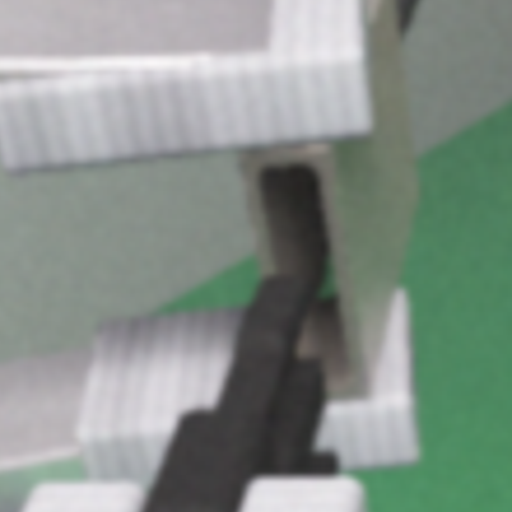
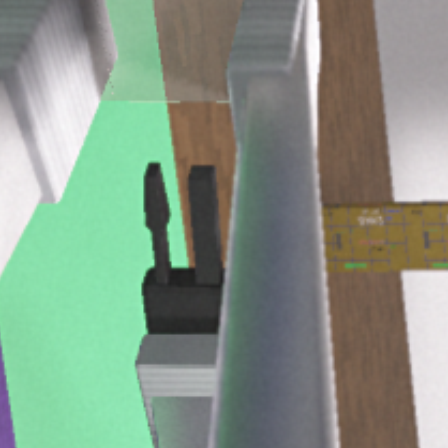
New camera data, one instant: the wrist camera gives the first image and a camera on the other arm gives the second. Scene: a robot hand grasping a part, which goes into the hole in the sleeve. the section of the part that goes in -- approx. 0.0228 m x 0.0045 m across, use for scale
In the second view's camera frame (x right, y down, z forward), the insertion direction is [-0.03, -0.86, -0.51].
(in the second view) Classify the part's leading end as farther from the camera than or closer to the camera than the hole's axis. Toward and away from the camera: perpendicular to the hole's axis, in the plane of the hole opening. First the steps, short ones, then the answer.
The second view: tip at (201, 170), hole at (185, 88)
The first view: tip at (302, 376), hole at (306, 282)
Let g be the gap along the axis, d the offset away from the second view's camera, and s the offset to the right in the second view
s ≈ 0.8 mm
In the second view it looks 15.5 mm out along the axis: 0.84 g - 0.54 d = 15.5
In the first view it looks 2.2 mm across the axis (right is positive): 0.99 d - 0.16 s = 2.2
Solving: g = 20.0 mm, d = 2.4 mm
=> farther
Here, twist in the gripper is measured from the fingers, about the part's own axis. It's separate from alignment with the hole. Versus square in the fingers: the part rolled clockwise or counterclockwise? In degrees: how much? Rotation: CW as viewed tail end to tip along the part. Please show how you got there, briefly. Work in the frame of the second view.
Across its tip, its midline runs from (146, 169) to (257, 172)
Square in the fingers, that would run from (146, 169) to (257, 172)
So it's rolled about 0°
=> 0°
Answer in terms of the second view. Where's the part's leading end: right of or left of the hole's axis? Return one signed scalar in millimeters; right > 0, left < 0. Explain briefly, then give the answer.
Tip at (201, 170), hole at (185, 88)
Gap along the axis ≈ 19.8 mm
Pushed straight in, it lands at (189, 80)
Its miss has a component of 4.7 px right
Scale that way ≈ 5.91 px/mm
Offset = 4.7 / 5.91 = 0.8 mm
=> 0.8
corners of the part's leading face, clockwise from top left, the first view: (260, 274), (310, 273), (340, 470), (293, 470)
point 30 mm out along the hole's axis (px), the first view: (258, 435)
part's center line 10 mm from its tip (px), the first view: (283, 435)
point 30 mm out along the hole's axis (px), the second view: (203, 221)
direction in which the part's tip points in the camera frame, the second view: [0.01, -0.87, -0.49]
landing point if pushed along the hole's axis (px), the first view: (330, 279)
